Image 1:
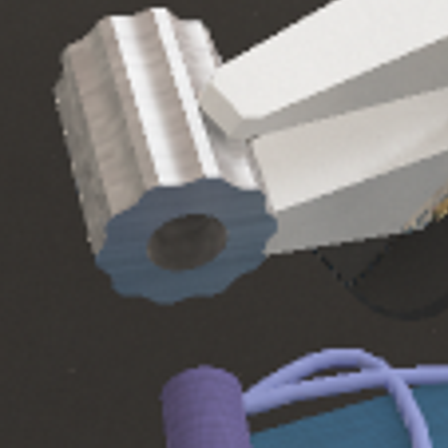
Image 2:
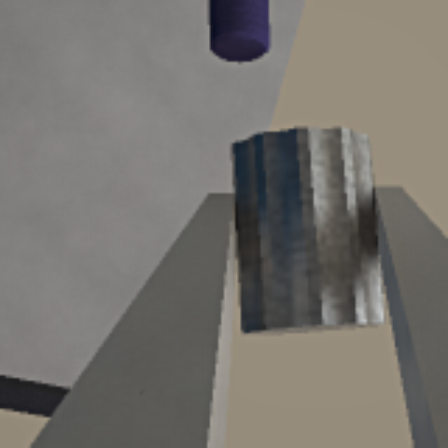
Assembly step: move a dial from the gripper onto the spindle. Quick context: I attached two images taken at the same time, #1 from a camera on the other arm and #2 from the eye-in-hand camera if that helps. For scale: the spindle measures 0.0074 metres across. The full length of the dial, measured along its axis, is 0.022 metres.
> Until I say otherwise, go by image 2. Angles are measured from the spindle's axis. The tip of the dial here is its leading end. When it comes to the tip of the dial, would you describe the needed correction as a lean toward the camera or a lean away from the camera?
Away

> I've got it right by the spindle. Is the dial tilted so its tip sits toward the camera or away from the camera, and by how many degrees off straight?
Tip toward the camera, 9°

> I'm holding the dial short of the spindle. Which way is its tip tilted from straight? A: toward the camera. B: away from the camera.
A

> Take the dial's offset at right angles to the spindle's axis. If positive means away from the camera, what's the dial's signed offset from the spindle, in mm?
+4.5 mm

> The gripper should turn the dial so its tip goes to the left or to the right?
So the tip goes to the right.

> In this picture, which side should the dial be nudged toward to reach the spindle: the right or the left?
It should be nudged toward the left.

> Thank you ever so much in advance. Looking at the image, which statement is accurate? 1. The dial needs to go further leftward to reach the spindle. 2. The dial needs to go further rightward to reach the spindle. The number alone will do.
1

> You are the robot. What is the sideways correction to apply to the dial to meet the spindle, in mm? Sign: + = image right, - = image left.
-7.0 mm
